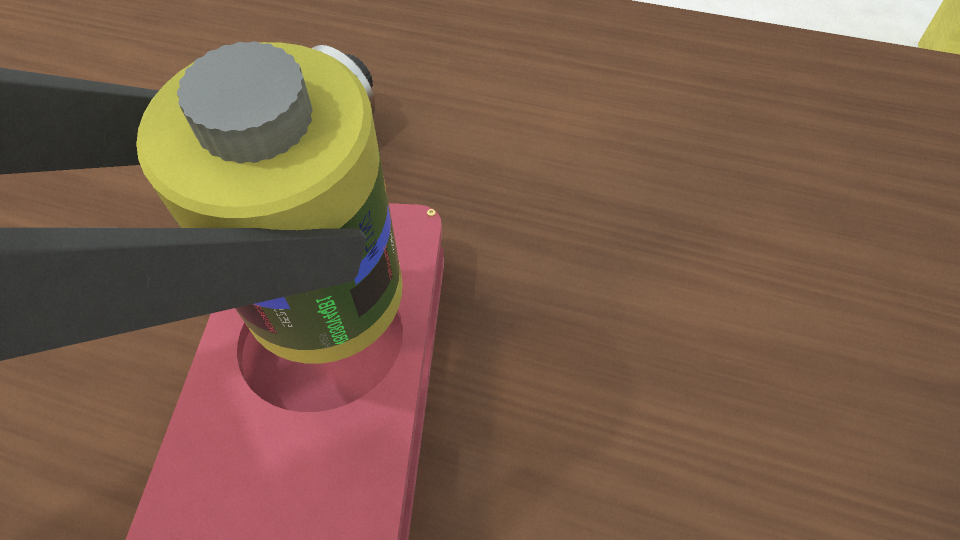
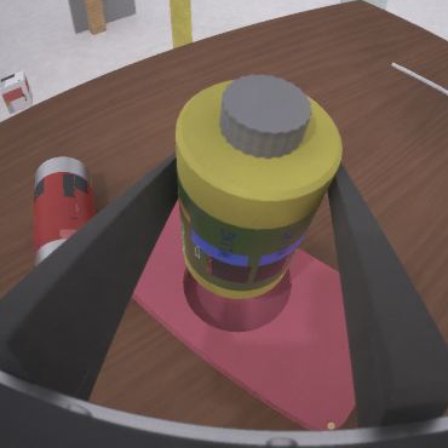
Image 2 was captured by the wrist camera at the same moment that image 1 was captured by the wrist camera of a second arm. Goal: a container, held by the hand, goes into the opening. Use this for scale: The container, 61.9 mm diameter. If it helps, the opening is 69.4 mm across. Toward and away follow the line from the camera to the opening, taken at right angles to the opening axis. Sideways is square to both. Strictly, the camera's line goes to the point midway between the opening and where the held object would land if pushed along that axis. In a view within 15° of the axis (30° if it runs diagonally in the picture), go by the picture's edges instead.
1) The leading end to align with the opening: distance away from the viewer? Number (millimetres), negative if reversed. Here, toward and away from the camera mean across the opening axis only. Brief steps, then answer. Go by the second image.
The second image: leading end at [236, 249], opening at [237, 280]
The first image: leading end at [324, 292], opening at [320, 336]
Let g be the gap along the axis, d the offset away from the second image's camera, and s the offset to the right in the second image
s ≈ 1.0 mm
In the second image it looks 17.9 mm out along the axis: 0.42 g + 0.91 d = 17.9
In the first image it looks 16.0 mm out along the axis: 0.56 g + 0.19 d - 0.81 s = 16.0
Solving: g = 27.7 mm, d = 6.9 mm
Answer: -6.9
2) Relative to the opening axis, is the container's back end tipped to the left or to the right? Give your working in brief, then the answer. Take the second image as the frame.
Leading end at [236, 249]
50 mm back along its center line: [246, 201]
If it were straight, that would be at [234, 196]
The difference has a component of 11.8 px to the right
At about 2.14 px/mm, that's 11.8 / 2.14 = 5.5 mm
Its back end leans asin(5.5 / 50) = 6° that way, so its leading end points to the left
Answer: right
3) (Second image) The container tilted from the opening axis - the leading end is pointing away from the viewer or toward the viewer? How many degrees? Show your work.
If it were straight, the container would be seen about 30° from end-on
It's seen about 27° from end-on
Its back end leans 30 - 27 = 3° toward the viewer, so its leading end points away from the viewer
Answer: 3° away
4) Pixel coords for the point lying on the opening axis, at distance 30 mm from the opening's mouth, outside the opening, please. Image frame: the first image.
[305, 295]
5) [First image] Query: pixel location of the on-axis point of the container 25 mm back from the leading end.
[310, 259]
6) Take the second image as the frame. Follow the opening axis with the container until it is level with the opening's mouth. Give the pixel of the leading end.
[237, 270]
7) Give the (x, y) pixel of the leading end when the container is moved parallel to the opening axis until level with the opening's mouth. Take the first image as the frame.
[336, 329]
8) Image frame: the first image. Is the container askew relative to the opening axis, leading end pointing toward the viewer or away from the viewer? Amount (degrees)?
7° away
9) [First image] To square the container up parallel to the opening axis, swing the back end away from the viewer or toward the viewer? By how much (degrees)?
7° away
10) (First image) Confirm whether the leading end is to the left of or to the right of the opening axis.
right
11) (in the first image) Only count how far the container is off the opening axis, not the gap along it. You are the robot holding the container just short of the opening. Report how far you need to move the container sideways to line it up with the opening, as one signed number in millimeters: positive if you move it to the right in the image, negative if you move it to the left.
-6.9 mm
